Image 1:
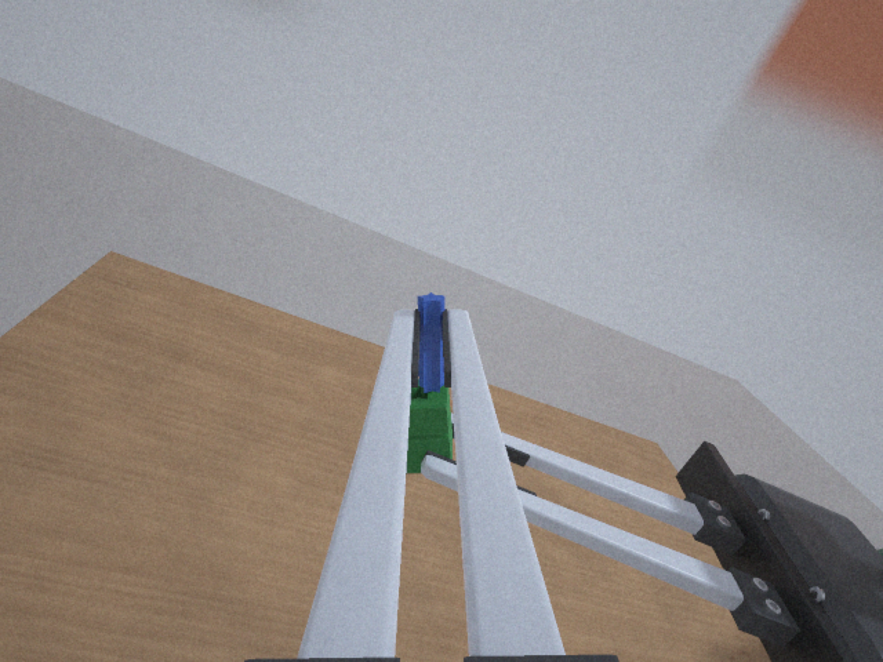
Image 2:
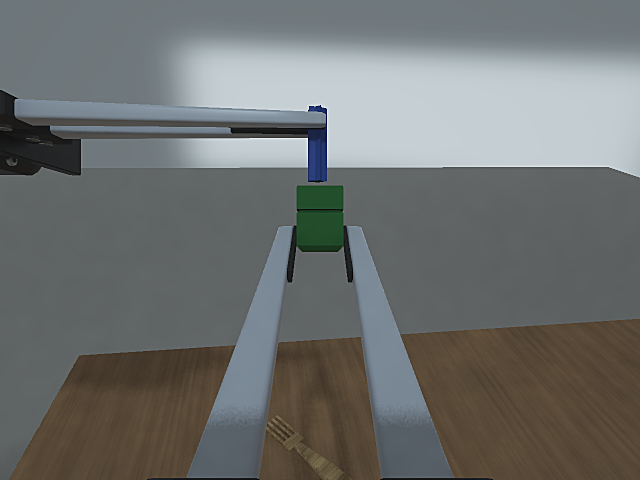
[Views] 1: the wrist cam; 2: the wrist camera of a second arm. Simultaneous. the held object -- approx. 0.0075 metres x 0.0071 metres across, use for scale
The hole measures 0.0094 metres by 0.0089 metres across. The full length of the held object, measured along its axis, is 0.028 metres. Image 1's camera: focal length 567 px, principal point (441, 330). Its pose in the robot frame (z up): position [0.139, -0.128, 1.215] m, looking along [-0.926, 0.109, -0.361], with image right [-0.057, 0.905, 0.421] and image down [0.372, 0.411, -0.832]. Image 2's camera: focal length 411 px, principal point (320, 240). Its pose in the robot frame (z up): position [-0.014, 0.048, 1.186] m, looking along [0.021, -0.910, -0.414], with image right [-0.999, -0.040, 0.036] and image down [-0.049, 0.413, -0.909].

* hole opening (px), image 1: (418, 392)
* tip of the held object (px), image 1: (431, 387)
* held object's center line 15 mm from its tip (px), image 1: (431, 341)
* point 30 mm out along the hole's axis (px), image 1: (409, 298)
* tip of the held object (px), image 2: (316, 181)
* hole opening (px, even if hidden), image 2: (319, 189)
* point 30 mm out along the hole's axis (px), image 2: (319, 115)
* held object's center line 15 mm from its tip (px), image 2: (316, 142)
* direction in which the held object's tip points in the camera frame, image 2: [0.00, 1.00, 0.00]
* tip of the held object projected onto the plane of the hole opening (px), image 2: (316, 187)
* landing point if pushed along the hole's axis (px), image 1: (432, 394)
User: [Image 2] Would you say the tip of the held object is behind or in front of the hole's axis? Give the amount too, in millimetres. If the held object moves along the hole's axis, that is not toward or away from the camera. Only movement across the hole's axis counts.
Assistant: 4.0 mm in front
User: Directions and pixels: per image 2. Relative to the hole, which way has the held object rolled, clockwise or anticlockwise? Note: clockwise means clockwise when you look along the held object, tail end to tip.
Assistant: anticlockwise
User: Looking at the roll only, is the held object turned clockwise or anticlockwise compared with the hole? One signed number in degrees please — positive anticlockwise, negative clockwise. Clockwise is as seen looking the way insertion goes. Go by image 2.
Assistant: 5
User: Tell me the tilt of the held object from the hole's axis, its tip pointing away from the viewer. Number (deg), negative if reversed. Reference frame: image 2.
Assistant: 5
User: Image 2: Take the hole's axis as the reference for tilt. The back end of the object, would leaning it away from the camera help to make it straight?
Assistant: Yes
